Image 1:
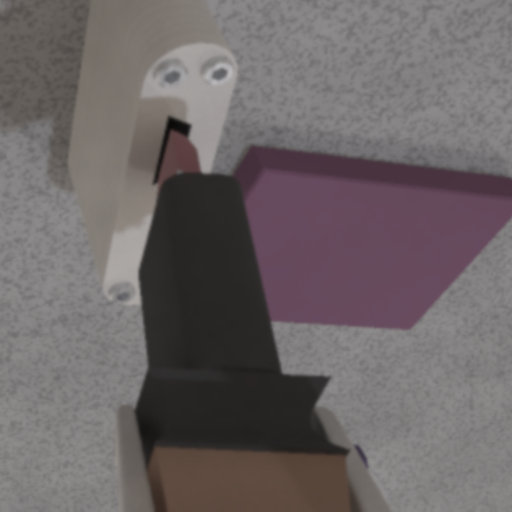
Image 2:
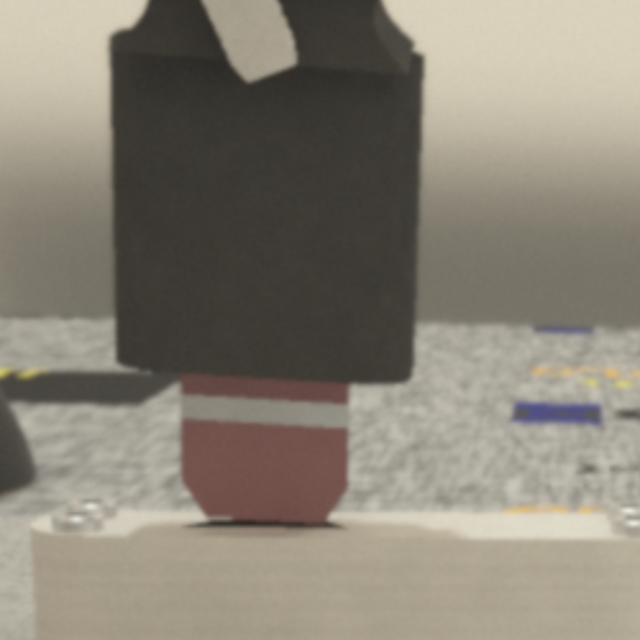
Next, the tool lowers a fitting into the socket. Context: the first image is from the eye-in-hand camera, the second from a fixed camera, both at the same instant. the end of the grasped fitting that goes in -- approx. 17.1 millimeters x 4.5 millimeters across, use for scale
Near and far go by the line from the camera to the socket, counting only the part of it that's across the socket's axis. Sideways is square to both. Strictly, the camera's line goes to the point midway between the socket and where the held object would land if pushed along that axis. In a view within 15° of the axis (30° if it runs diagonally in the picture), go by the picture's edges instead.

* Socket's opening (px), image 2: (266, 523)
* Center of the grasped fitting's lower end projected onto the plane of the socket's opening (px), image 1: (172, 150)
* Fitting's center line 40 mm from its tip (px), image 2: (269, 134)
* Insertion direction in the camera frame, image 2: [-0.03, 0.97, 0.24]
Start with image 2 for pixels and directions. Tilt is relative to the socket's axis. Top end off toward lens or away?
toward
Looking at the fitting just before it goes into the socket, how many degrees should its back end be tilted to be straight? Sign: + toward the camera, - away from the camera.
-10°
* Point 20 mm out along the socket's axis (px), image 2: (262, 334)
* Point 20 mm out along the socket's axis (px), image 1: (209, 241)
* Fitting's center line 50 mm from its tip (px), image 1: (219, 434)
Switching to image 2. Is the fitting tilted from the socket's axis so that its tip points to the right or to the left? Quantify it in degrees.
Left, 2°
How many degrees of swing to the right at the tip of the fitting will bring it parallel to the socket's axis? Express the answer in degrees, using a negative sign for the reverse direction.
2
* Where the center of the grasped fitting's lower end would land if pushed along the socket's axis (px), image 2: (266, 523)
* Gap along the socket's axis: 0.9 mm
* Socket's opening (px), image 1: (172, 150)
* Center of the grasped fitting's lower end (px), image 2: (266, 515)
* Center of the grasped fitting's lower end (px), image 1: (174, 154)
